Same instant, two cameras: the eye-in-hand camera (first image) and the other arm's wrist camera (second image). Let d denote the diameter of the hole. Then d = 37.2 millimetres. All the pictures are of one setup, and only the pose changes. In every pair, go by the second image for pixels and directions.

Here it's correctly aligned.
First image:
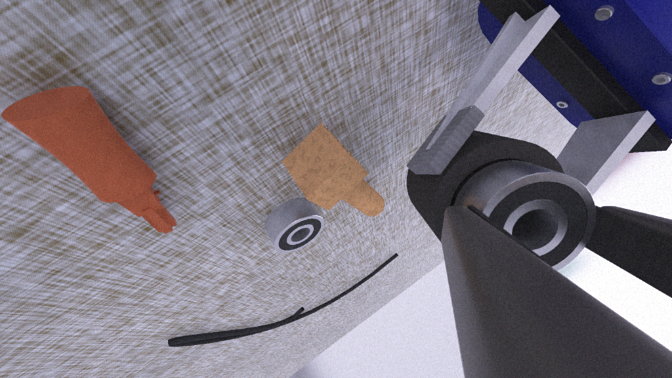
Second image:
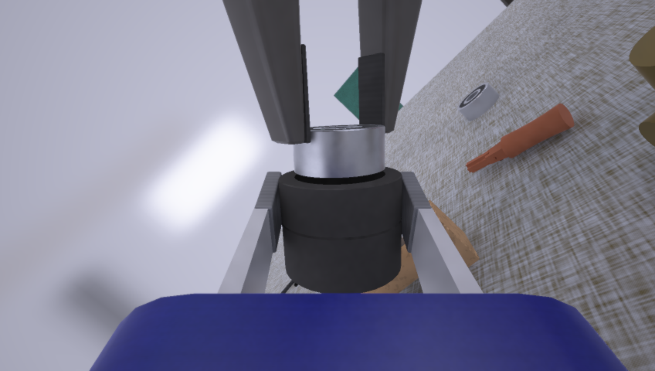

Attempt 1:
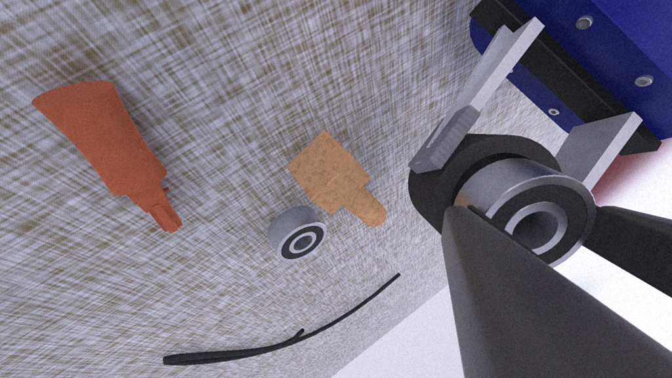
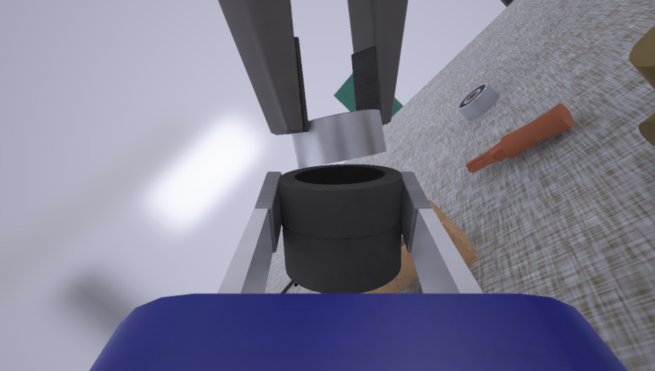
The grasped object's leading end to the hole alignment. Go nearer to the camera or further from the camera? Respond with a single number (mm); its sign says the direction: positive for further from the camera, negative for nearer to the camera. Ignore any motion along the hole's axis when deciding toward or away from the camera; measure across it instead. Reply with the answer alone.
-1.9
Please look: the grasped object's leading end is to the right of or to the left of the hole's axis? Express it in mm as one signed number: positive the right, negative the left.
1.3
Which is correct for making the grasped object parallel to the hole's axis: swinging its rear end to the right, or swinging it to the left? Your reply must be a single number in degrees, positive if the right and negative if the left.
8.8

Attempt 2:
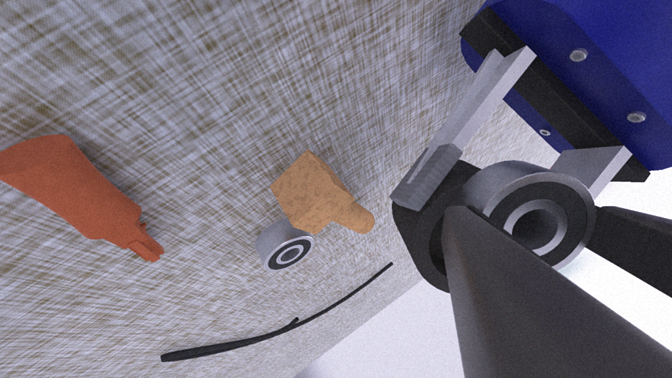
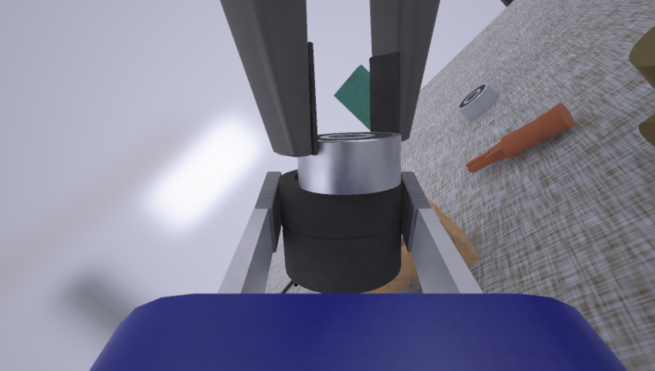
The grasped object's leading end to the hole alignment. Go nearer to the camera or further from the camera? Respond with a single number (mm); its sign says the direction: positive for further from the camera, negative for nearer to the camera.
14.9
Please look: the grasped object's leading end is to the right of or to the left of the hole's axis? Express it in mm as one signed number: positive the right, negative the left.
3.6
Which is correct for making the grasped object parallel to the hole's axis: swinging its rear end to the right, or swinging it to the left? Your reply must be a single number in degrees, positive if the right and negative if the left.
0.0

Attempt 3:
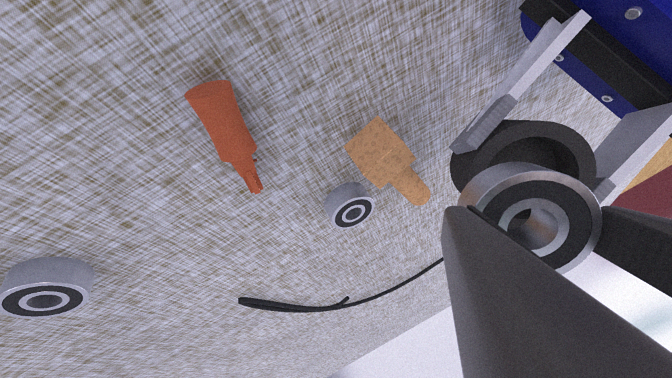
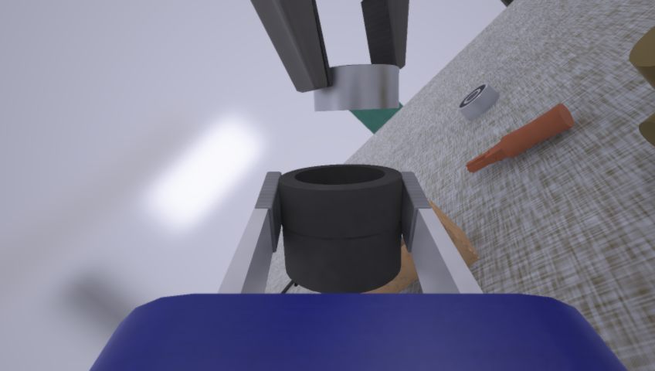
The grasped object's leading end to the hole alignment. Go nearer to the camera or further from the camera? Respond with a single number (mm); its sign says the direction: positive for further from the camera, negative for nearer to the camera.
-16.4
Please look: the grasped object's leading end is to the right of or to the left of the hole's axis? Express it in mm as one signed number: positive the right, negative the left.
7.8
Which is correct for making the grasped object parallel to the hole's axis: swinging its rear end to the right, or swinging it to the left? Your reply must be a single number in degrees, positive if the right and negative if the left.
-0.1
